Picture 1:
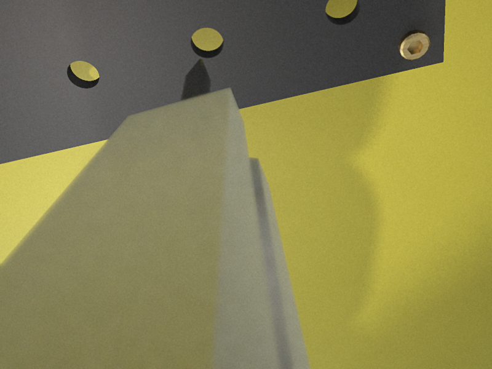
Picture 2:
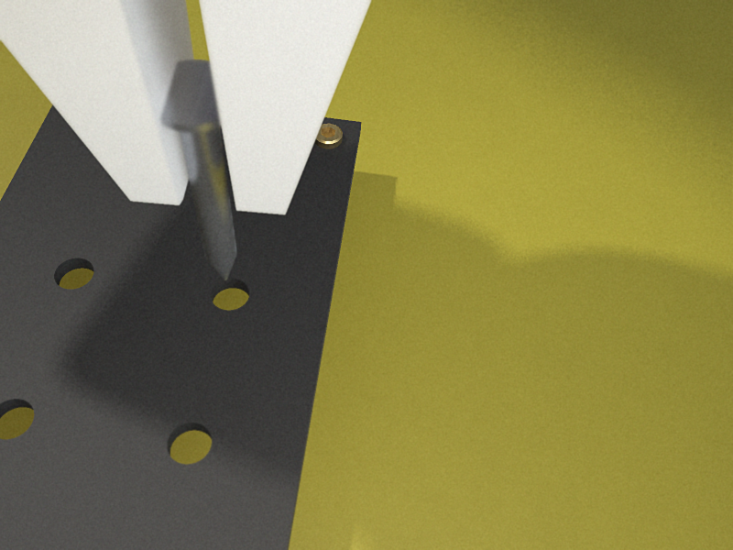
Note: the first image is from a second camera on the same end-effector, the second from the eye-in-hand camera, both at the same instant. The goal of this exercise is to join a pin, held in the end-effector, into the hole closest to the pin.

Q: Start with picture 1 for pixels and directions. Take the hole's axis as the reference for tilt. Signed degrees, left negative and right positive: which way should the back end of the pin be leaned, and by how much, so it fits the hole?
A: +2°
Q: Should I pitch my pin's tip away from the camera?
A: Yes.
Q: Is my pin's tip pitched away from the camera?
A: No.
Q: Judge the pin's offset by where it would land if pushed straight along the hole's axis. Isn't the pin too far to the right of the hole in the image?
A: No
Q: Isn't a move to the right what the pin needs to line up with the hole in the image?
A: Yes
